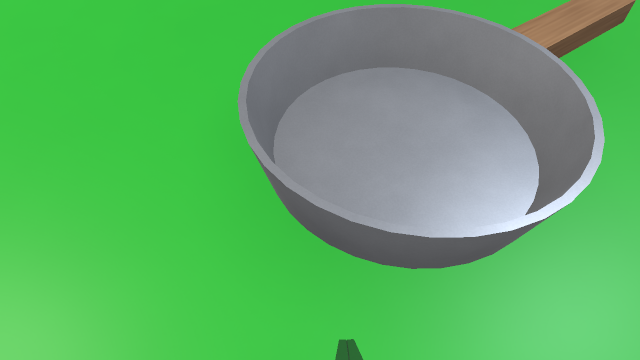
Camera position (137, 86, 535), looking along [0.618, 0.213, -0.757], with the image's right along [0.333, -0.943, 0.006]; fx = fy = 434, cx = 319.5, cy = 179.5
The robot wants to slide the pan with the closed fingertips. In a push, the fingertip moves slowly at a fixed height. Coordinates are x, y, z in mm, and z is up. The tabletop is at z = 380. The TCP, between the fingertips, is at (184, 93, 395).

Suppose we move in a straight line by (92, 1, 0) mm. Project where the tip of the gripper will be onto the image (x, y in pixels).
(404, 157)

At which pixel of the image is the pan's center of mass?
(416, 125)

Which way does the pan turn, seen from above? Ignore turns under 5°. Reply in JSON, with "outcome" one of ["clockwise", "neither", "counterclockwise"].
{"outcome": "neither"}
